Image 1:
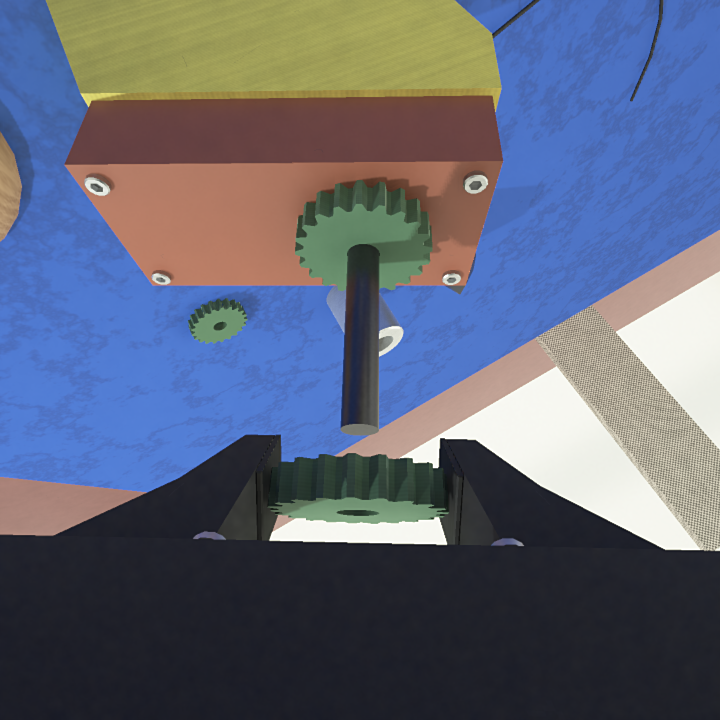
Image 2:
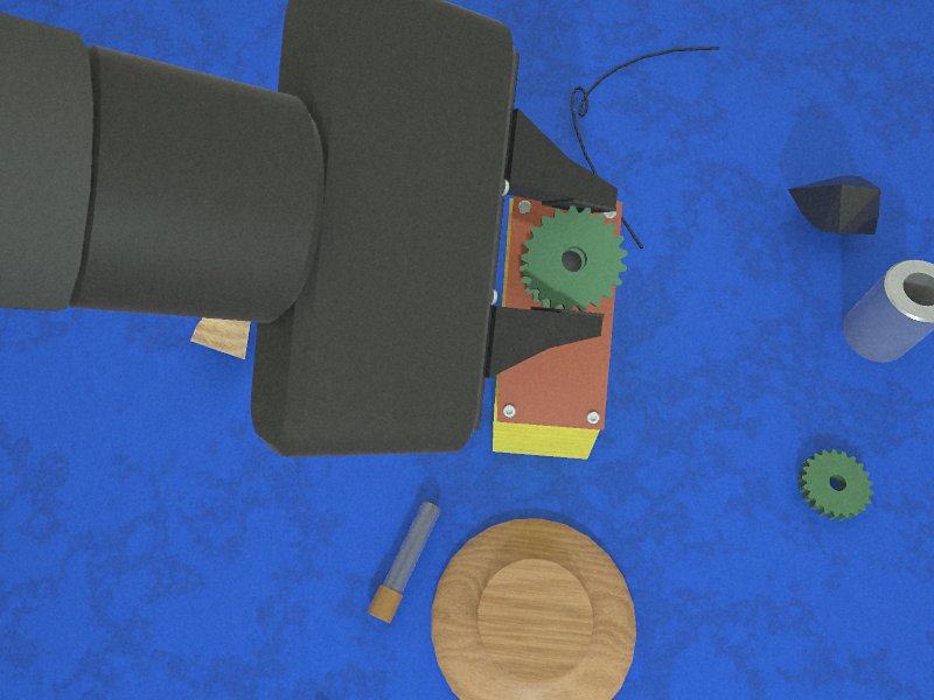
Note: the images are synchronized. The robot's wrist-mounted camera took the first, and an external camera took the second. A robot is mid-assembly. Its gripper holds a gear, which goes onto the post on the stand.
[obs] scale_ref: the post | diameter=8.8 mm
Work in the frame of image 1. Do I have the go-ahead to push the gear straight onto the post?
Yes. It's lined up and straight, so guide it straight on.
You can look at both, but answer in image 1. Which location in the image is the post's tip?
(359, 430)
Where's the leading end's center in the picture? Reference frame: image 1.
(358, 475)
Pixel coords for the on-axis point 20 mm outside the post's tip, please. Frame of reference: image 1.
(357, 523)
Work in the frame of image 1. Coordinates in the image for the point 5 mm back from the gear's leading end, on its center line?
(358, 499)
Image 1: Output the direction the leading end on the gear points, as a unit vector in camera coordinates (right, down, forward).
[0.02, -0.90, 0.44]
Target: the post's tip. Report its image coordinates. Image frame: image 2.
(570, 262)
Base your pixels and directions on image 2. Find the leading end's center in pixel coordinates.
(572, 260)
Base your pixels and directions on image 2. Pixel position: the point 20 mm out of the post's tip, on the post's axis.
(574, 258)
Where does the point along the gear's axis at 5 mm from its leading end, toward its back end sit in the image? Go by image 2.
(573, 259)
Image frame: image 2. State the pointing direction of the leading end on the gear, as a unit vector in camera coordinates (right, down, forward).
[0.05, -0.06, 1.00]
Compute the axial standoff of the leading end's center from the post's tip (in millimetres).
10 mm
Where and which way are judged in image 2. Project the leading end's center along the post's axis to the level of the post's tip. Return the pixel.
(570, 262)
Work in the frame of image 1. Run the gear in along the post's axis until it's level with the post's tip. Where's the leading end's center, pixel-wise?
(359, 430)
